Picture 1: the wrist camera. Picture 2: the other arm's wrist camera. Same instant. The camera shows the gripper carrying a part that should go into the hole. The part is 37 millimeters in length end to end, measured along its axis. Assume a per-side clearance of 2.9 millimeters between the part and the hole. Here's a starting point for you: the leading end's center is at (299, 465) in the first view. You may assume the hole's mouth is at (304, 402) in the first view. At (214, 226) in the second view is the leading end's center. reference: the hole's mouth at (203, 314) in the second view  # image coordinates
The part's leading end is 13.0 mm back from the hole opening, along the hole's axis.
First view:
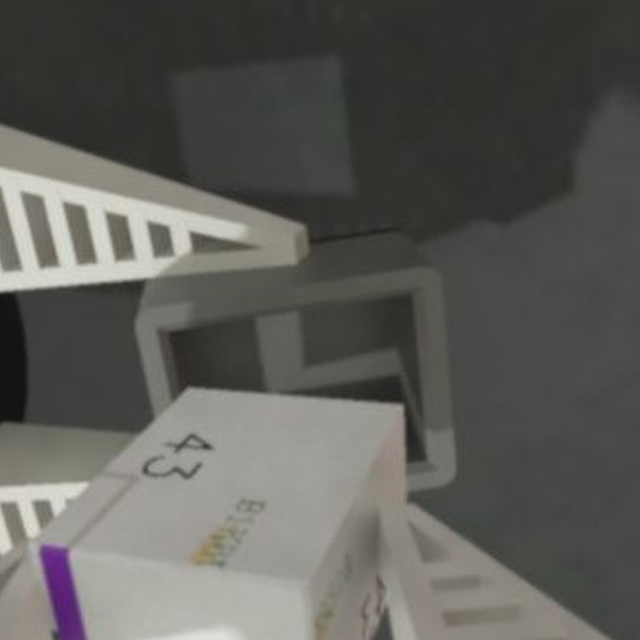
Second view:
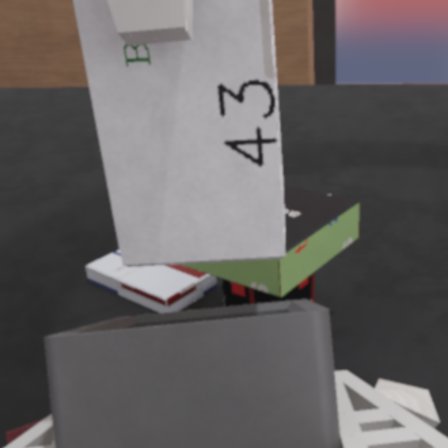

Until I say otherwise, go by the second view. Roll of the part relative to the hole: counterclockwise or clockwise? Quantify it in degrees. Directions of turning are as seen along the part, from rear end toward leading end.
3 deg clockwise
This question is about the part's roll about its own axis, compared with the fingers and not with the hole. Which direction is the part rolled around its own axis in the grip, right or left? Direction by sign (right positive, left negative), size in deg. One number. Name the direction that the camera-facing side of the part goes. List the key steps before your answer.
Across its leading end, its midline runs from (148, 230) to (281, 222)
Square in the fingers, that would run from (148, 229) to (281, 222)
So it's rolled about 0°
Final answer: 0
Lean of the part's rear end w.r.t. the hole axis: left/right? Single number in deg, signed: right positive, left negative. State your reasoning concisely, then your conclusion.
Leading end at (214, 226)
20 mm back along its center line: (199, 87)
If it were straight, that would be at (202, 92)
The difference has a component of 3.5 px left
At about 7.12 px/mm, that's 3.5 / 7.12 = 0.5 mm
Its rear end leans asin(0.5 / 20) = 1° that way, so its leading end points right
Final answer: -1
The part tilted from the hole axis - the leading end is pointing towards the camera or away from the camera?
Away
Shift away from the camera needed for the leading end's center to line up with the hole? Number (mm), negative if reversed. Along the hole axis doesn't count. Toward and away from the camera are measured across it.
2.5
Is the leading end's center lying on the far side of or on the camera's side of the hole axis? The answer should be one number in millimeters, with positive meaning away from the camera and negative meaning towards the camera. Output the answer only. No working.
-2.5
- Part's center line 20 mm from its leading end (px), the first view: (241, 553)
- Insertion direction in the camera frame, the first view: [-0.12, -0.38, 0.92]
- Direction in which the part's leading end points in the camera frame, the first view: [0.30, -0.42, 0.86]
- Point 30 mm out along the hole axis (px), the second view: (184, 117)
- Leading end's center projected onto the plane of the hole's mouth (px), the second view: (223, 313)
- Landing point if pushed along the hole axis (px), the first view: (292, 424)
